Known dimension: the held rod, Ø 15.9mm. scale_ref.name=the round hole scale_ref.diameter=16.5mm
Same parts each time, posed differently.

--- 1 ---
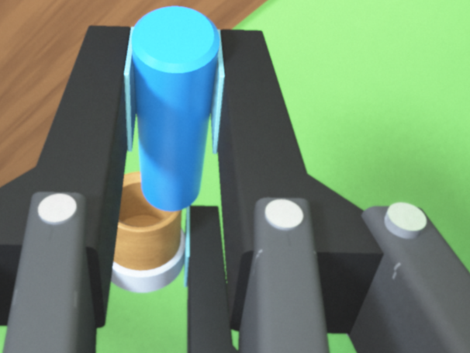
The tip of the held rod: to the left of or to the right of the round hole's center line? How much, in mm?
8.0 mm right
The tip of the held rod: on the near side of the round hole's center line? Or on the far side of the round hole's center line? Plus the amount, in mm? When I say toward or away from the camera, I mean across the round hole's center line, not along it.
0.3 mm to the far side
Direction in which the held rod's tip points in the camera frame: [-0.03, 0.54, 0.84]

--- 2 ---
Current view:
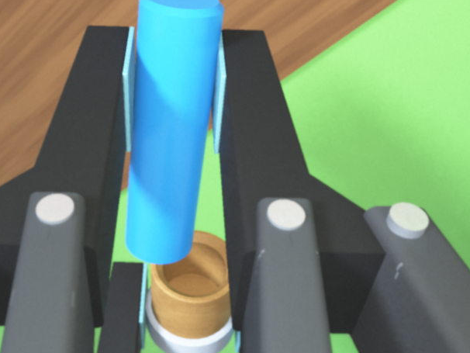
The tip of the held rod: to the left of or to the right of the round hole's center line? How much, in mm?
9.1 mm left
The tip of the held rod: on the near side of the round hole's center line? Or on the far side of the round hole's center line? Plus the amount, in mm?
3.2 mm to the near side
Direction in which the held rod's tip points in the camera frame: [-0.09, 0.87, 0.49]

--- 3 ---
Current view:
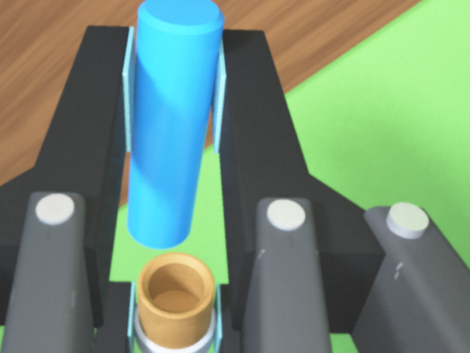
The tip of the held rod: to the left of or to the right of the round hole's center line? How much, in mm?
5.0 mm left
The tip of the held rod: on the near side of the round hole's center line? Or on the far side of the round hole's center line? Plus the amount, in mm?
4.2 mm to the near side
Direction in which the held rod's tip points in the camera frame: [-0.09, 0.78, 0.62]

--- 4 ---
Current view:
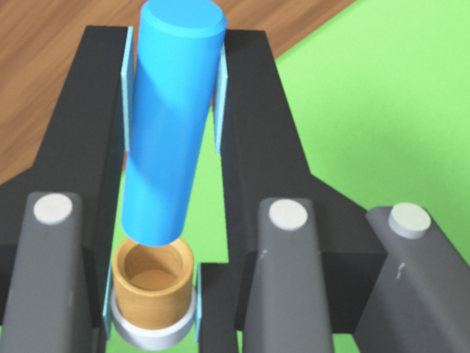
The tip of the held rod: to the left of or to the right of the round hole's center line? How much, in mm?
0.2 mm left
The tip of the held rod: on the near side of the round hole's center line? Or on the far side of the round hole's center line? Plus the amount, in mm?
2.7 mm to the near side
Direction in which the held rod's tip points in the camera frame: [-0.13, 0.77, 0.63]

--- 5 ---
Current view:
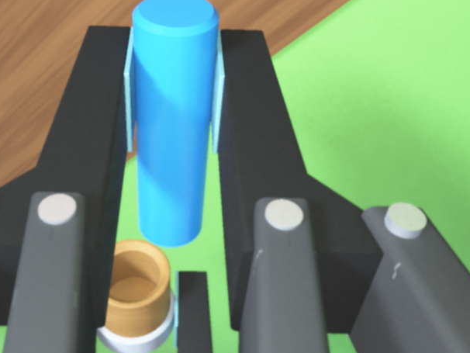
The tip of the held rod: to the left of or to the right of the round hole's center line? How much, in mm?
10.9 mm right
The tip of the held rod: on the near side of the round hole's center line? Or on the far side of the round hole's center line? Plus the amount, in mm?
2.8 mm to the near side
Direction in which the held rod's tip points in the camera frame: [-0.03, 0.77, 0.64]

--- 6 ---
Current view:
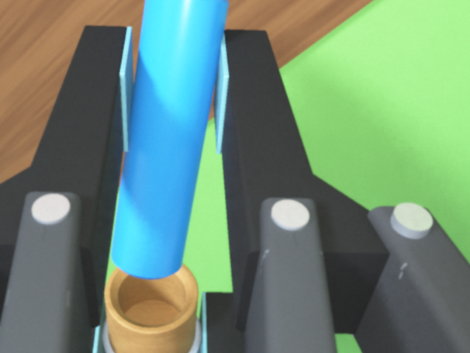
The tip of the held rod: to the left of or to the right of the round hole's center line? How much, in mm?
1.2 mm left
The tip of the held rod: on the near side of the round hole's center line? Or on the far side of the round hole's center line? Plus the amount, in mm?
1.8 mm to the near side
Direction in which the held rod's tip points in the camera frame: [-0.15, 0.94, 0.29]

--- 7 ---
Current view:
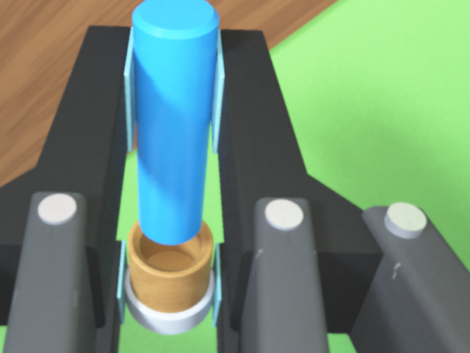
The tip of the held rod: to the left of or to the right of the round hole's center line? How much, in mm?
0.2 mm left
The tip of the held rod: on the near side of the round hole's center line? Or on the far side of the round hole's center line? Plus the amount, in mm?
0.1 mm to the near side
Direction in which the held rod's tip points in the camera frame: [-0.03, 0.76, 0.65]

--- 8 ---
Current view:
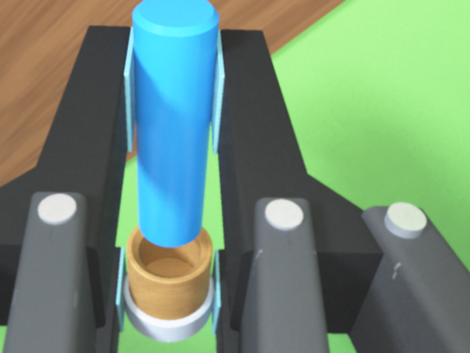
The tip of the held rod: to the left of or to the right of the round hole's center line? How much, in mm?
0.0 mm
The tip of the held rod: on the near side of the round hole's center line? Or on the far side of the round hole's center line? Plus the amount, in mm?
0.0 mm
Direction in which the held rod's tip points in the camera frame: [-0.03, 0.77, 0.64]
